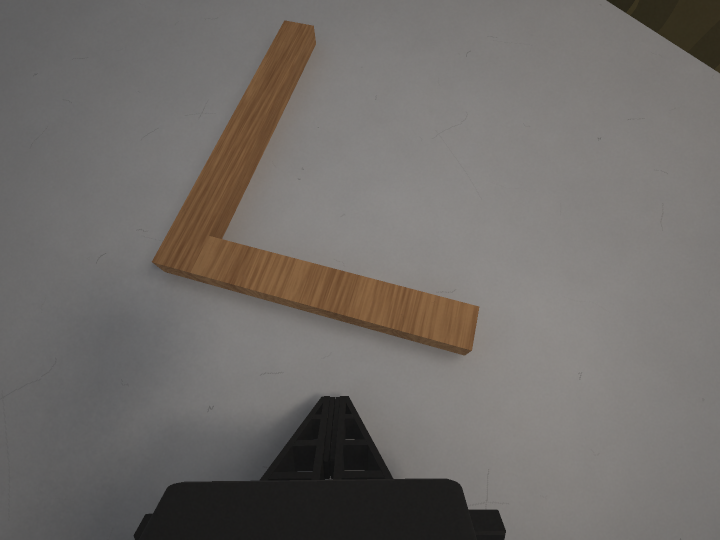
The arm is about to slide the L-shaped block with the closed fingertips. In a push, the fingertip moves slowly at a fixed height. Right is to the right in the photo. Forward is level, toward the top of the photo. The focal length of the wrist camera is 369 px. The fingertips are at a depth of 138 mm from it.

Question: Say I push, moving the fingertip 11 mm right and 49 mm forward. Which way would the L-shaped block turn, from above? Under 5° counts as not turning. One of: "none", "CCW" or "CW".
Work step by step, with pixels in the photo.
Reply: The push goes from (335, 404) to (365, 282).
In the photo, it goes mostly up.
The center of mass is at (280, 194).
The push's line passes right of the center of mass.
Pushing up, right of the center of mass, turns it counterclockwise.
Answer: CCW
